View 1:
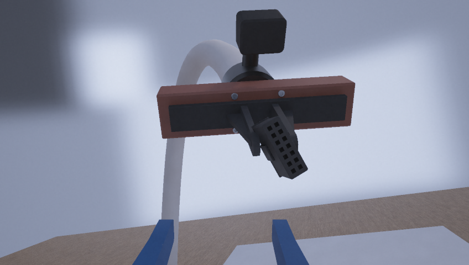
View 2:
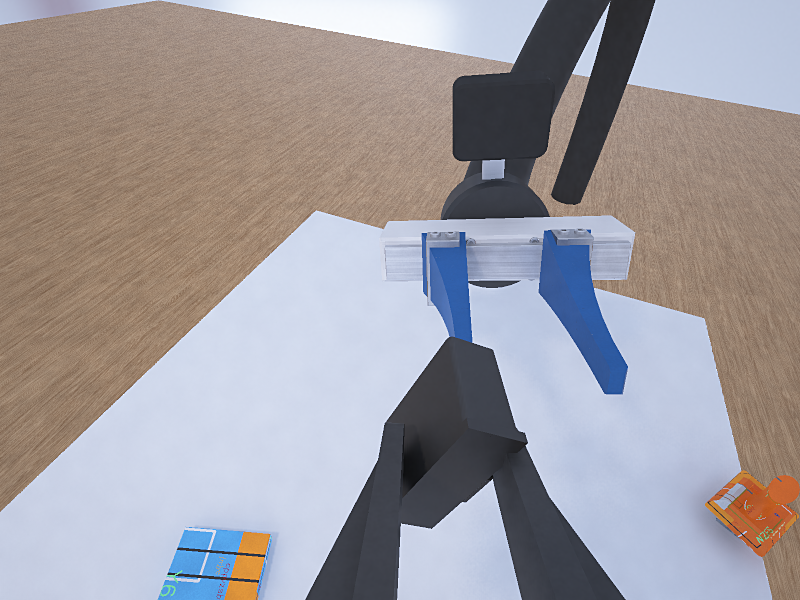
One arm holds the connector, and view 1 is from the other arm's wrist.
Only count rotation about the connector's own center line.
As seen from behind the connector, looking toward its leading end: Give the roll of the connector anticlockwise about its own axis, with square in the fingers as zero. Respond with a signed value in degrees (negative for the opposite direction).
-26
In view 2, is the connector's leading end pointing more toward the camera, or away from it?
Away
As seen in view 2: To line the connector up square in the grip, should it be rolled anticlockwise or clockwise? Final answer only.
Anticlockwise
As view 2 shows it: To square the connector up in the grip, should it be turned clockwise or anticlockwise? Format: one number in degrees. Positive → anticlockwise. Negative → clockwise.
26
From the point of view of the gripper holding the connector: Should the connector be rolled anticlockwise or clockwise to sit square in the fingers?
Anticlockwise
